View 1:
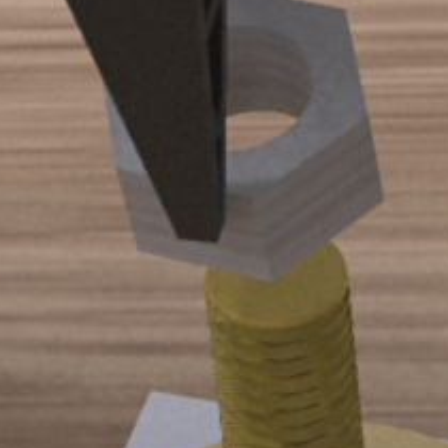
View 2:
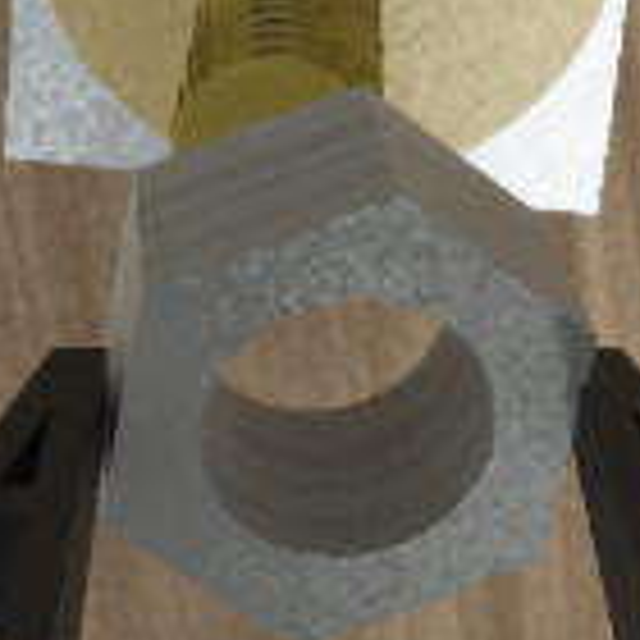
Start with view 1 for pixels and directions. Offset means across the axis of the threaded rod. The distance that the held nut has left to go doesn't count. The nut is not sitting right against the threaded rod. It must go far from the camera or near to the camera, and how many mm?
Far from the camera, by 4.0 mm.

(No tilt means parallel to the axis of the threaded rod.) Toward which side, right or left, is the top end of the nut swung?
left

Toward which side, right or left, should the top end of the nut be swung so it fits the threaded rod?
right

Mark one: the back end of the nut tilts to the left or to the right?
left

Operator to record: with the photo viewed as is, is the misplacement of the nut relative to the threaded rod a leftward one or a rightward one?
Leftward

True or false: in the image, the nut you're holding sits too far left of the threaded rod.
True

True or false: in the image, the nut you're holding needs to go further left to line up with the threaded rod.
False

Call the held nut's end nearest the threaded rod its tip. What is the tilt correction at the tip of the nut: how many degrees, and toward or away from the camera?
7° toward the camera

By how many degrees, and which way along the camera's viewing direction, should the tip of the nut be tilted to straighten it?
7° toward the camera
